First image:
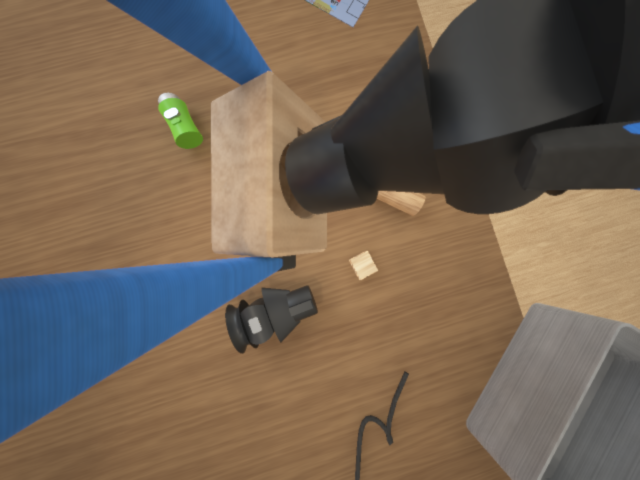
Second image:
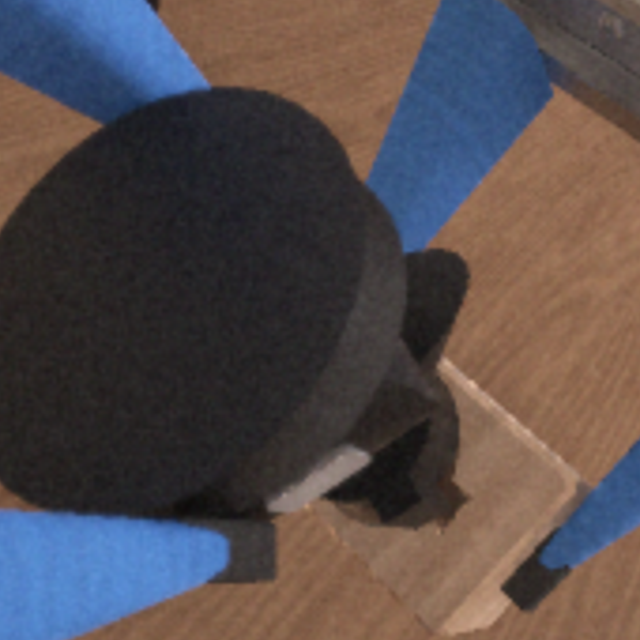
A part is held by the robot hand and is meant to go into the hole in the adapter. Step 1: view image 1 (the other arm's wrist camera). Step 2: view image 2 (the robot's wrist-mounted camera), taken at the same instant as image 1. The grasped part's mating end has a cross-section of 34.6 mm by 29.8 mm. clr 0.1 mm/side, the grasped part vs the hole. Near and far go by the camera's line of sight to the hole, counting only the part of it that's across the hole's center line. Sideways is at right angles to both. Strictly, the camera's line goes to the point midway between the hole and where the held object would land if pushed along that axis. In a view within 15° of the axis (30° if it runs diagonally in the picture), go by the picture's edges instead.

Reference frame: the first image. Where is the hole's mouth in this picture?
(304, 181)

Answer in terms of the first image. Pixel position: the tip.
(310, 177)

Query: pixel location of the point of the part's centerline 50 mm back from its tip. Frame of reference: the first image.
(462, 131)

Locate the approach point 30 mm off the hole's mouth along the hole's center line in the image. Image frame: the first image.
(375, 169)

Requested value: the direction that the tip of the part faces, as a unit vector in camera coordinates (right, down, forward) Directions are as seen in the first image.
[-0.83, 0.08, 0.56]

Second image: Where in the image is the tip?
(385, 433)

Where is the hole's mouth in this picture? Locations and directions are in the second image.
(384, 449)

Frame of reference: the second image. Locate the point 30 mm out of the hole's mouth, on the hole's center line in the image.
(314, 422)

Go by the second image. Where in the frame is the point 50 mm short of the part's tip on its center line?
(275, 376)

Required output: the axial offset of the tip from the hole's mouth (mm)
5.0 mm

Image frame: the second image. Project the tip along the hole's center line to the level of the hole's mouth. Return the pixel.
(395, 437)

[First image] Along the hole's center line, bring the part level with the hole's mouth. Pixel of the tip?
(299, 178)

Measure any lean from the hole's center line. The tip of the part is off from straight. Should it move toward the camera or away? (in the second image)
toward

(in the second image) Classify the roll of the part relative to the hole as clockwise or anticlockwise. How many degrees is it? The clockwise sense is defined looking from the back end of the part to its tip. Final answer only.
Clockwise, 17°

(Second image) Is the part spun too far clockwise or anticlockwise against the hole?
clockwise

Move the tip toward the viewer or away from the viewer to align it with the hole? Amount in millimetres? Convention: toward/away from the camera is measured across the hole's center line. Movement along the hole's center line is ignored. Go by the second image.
Away, 1.3 mm

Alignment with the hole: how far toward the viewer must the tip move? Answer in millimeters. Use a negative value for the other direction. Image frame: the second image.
-1.3

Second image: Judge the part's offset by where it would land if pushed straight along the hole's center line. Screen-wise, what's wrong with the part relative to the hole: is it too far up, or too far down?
It's too far up on the screen.
